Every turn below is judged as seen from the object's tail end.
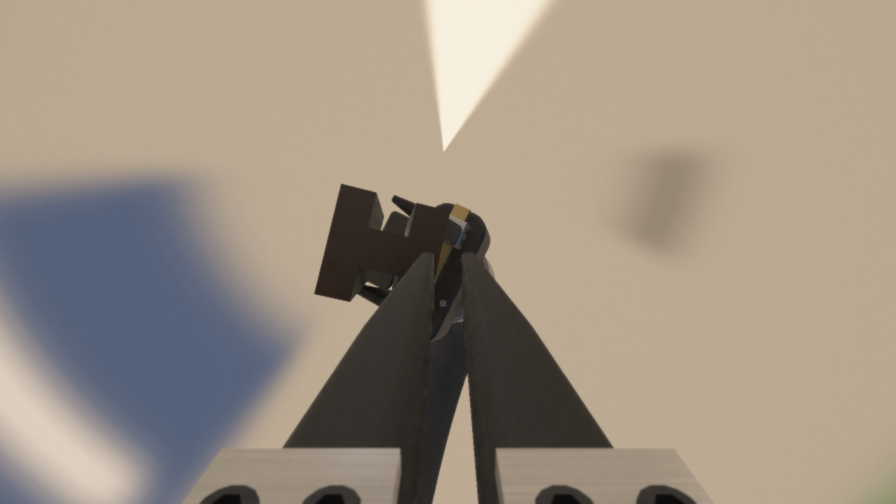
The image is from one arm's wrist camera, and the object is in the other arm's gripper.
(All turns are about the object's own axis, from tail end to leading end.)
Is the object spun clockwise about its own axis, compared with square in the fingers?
Yes
